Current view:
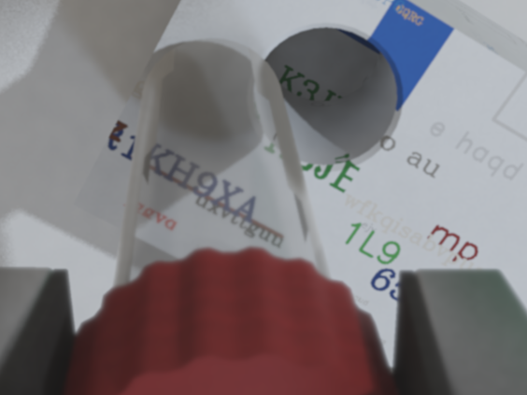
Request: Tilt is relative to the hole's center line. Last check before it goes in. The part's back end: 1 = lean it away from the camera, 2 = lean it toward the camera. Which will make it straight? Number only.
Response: 2
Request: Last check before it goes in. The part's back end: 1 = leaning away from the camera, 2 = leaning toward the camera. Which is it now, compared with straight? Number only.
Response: 1
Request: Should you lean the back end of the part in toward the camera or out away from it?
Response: toward
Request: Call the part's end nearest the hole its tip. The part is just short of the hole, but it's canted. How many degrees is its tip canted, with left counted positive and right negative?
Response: +8°
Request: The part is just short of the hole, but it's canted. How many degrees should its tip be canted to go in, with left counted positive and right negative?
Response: -8°
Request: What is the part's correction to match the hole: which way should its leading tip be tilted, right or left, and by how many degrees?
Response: Right, 8 degrees
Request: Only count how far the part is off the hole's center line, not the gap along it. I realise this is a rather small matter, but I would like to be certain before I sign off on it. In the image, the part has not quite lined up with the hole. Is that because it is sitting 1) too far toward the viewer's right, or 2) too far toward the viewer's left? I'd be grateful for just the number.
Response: 2
